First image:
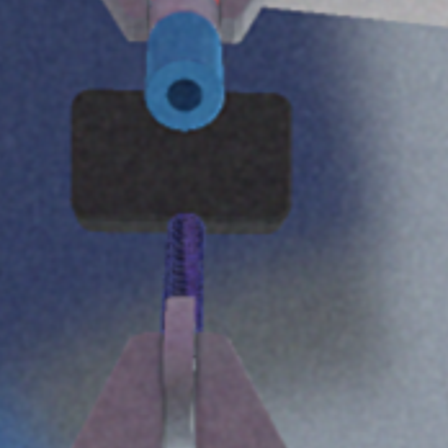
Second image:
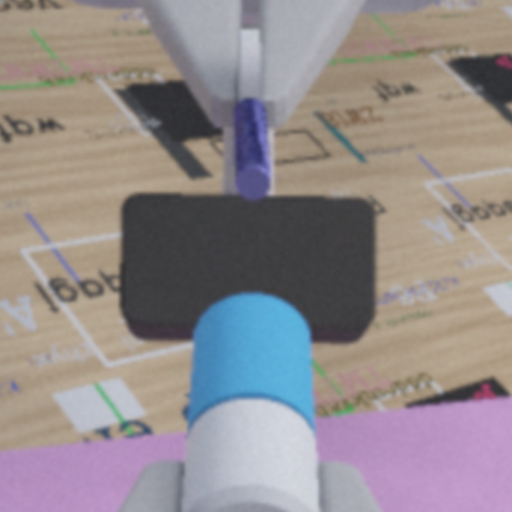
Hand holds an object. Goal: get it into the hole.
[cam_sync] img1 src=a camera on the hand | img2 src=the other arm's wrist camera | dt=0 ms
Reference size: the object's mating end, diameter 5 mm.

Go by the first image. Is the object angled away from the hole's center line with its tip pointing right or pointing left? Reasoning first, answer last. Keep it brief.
Tip at [185, 227]
30 mm back along its center line: [179, 381]
If it were straight, that would be at [187, 386]
The difference has a component of 7.7 px left
At about 9.06 px/mm, that's 7.7 / 9.06 = 0.8 mm
Its tail end leans asin(0.8 / 30) = 2° that way, so its tip points right
Answer: Right
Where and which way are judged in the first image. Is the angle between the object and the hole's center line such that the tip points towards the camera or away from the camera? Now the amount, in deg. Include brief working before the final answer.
If it were straight, the object would be seen about 35° from end-on
It's seen about 34° from end-on
Its tail end leans 35 - 34 = 1° towards the camera, so its tip points away from the camera
Answer: 1 degree away
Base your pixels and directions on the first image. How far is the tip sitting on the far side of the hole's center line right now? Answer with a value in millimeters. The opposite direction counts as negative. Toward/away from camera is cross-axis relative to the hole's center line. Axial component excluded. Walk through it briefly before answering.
Tip at [185, 227], hole at [184, 95]
Gap along the axis ≈ 38.8 mm
Pushed straight in, it lands at [184, 86]
Its miss has a component of 9.5 px towards the camera
Scale that way ≈ 5.77 px/mm
Offset = 9.5 / 5.77 = 1.6 mm
Answer: -1.6
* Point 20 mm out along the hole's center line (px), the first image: [185, 162]
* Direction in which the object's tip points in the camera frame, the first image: [0.01, -0.69, 0.73]
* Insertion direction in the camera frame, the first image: [-0.02, -0.70, 0.71]
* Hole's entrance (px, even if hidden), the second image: [251, 341]
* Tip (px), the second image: [253, 183]
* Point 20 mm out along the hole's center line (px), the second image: [252, 245]
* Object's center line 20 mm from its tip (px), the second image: [250, 120]
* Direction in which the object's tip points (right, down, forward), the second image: [0.04, 0.69, -0.72]
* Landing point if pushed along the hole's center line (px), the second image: [252, 354]
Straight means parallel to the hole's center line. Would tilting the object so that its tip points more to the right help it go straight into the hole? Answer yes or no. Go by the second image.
no
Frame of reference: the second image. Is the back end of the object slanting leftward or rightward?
It slants leftward.
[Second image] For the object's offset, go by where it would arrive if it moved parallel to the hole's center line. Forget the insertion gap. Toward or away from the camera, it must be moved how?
Toward the camera
